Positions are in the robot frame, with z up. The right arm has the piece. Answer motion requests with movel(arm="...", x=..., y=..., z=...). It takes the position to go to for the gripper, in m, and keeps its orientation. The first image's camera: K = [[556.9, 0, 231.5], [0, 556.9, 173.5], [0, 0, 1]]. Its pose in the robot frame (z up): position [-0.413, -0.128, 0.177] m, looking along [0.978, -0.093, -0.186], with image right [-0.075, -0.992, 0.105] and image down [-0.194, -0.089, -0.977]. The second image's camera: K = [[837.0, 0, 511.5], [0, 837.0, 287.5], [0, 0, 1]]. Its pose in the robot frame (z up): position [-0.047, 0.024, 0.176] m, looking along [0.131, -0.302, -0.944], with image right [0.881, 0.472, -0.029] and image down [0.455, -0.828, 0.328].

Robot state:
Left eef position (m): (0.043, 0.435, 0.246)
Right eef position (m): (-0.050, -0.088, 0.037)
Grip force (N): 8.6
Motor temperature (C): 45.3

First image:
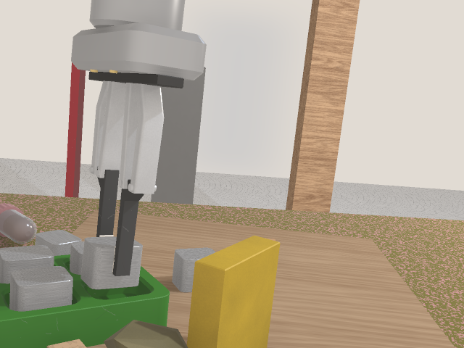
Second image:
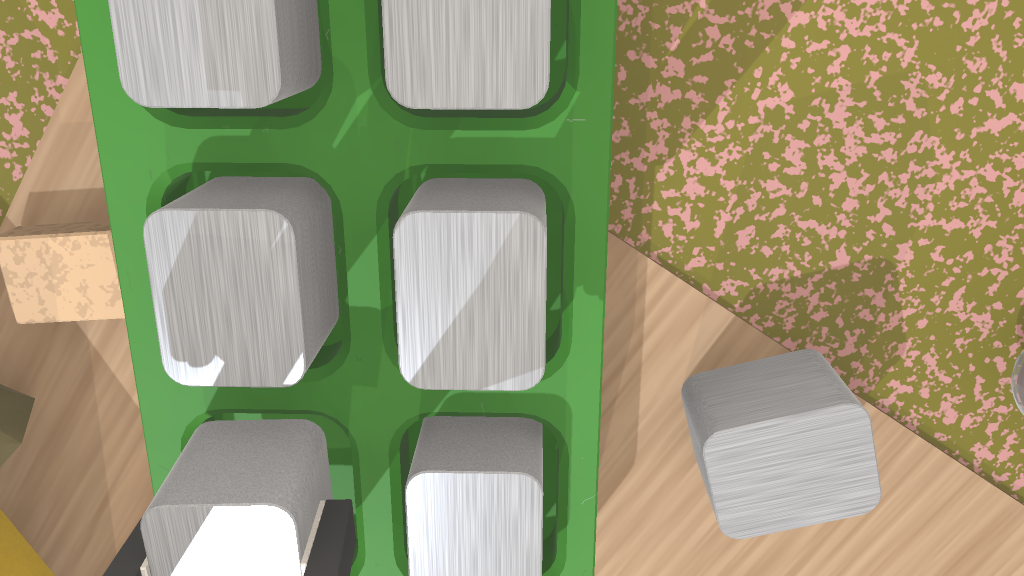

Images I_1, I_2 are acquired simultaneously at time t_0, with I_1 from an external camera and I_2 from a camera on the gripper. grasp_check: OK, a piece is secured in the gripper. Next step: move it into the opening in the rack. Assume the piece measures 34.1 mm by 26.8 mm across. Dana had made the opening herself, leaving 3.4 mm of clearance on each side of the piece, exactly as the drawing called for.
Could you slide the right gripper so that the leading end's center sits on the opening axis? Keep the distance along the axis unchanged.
movel(arm="right", x=-0.047, y=-0.093, z=0.037)
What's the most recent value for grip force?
8.6 N
